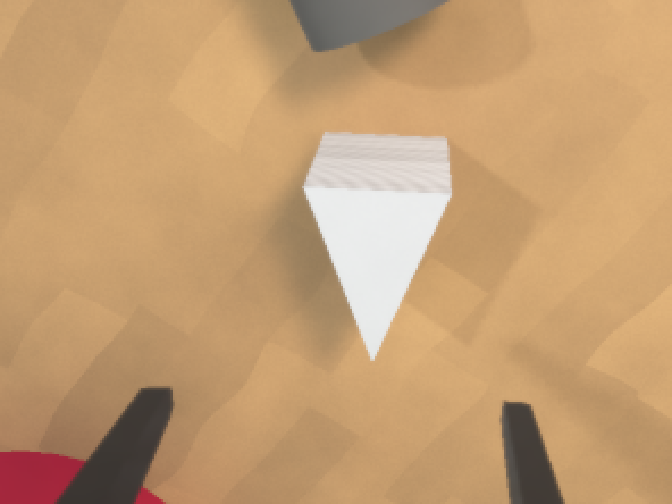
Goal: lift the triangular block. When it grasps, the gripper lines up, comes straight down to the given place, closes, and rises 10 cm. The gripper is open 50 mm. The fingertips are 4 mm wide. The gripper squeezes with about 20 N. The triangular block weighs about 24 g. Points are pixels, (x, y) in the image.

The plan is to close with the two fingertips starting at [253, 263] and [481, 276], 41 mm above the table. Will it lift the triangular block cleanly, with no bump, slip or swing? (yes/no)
no
